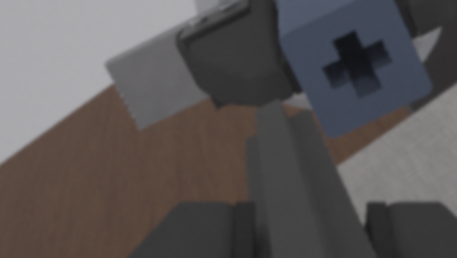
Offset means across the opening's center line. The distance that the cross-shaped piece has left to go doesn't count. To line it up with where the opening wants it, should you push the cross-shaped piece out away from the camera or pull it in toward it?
Pull in
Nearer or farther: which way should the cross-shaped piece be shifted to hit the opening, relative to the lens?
Nearer
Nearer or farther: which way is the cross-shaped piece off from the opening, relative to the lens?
Farther
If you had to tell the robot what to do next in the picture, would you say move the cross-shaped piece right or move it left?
I'd say move it right.
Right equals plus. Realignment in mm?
14 mm
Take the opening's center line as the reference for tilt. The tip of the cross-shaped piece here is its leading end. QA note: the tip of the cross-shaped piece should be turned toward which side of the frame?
Right
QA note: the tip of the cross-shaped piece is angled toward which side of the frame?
Left
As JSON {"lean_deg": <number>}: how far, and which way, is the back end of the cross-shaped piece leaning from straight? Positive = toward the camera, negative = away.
{"lean_deg": 5}
